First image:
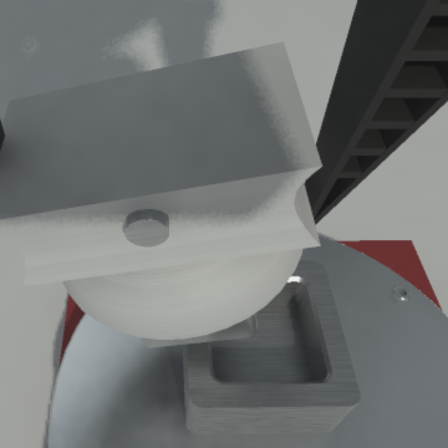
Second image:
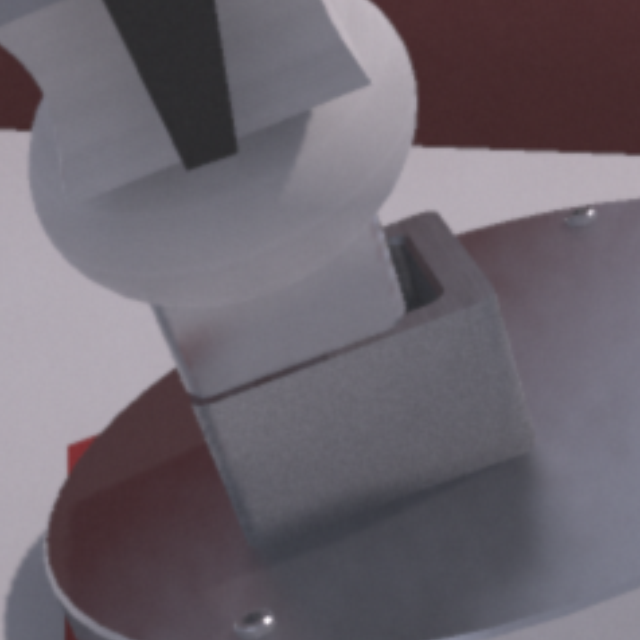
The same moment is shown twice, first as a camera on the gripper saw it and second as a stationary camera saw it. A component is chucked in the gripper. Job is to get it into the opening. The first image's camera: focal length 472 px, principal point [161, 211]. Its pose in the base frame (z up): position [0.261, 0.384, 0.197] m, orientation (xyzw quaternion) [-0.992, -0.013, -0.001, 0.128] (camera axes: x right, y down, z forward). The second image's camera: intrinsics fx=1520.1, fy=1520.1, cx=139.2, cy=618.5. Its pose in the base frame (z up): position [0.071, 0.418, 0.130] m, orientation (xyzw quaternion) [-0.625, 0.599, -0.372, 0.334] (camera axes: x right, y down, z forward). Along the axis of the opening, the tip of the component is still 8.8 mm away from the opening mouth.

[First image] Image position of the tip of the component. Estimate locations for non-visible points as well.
[197, 293]

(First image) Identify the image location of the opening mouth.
[263, 326]

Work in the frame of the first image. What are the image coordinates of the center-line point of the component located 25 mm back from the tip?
[178, 241]

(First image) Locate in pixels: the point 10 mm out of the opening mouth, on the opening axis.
[269, 309]

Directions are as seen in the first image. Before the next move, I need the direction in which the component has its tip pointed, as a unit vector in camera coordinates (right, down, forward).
[0.24, 0.63, 0.74]

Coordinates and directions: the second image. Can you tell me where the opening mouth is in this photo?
[321, 302]

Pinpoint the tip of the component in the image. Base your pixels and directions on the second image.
[280, 304]

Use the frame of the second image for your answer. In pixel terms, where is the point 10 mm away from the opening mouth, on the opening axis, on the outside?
[300, 240]

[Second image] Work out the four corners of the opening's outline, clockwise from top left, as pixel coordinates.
[217, 306], [400, 234], [440, 297], [234, 375]

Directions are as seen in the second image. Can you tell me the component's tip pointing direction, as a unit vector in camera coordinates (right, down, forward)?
[0.35, 0.65, 0.67]

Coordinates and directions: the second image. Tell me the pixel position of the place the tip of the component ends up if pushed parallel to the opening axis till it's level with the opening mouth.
[300, 361]

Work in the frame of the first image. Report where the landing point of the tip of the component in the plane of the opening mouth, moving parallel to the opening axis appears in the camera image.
[195, 309]

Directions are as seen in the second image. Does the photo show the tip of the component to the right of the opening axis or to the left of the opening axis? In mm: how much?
left, 5.6 mm

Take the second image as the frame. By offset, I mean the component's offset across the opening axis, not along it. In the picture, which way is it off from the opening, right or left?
left

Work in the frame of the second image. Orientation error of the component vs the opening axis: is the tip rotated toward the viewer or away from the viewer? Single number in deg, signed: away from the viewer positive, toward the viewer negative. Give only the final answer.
+14

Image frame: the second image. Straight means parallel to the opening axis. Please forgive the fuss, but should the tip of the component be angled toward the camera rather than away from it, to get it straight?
Yes

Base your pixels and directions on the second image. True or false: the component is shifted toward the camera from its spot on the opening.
True

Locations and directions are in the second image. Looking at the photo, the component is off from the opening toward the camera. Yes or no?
Yes

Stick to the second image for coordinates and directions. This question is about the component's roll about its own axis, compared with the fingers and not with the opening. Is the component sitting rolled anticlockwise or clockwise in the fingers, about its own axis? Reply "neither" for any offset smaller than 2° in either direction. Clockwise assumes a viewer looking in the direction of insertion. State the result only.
neither

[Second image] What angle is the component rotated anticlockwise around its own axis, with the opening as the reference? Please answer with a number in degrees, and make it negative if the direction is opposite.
-1

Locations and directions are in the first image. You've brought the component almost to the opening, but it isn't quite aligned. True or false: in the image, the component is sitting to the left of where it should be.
True

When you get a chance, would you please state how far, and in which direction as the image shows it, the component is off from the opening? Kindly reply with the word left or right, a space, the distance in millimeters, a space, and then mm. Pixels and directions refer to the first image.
left 19.8 mm

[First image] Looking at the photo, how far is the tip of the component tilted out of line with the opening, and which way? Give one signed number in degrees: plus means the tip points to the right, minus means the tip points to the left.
13°
